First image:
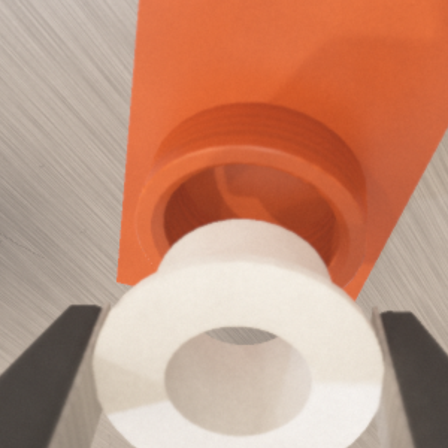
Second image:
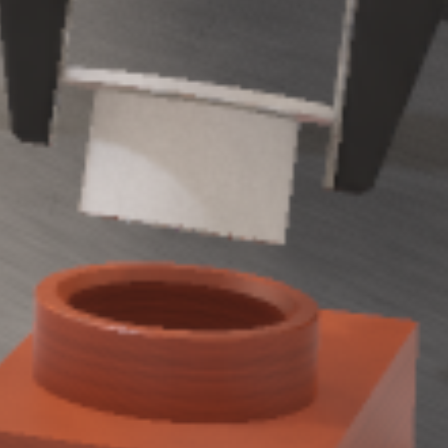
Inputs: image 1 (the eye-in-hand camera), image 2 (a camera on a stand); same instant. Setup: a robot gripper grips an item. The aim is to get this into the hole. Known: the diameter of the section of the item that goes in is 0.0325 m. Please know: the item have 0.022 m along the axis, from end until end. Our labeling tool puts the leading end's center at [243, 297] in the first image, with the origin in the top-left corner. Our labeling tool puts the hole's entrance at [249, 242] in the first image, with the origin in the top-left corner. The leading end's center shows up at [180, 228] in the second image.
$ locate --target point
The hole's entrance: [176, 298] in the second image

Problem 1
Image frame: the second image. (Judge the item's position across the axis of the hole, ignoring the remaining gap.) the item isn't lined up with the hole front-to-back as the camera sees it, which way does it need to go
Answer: back, away from the camera

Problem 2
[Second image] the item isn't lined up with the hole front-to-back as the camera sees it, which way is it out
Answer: forward, toward the camera

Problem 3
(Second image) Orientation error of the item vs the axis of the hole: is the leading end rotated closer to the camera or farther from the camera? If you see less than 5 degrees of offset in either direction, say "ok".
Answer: Closer

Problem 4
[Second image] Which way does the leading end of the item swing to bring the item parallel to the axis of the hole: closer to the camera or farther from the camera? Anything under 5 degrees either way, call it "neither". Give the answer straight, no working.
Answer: Farther

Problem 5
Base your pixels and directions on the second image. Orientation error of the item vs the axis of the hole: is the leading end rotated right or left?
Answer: Left

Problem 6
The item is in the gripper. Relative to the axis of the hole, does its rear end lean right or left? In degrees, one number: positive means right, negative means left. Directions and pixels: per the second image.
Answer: 5
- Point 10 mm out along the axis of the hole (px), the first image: [242, 280]
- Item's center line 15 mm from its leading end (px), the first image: [239, 351]
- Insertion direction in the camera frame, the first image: [0.11, -0.70, 0.71]
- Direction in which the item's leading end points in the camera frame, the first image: [0.02, -0.50, 0.86]
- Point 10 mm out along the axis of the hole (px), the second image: [178, 237]
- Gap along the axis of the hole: 12 mm
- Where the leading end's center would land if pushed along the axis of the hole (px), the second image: [178, 301]
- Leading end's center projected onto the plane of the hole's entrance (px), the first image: [250, 250]
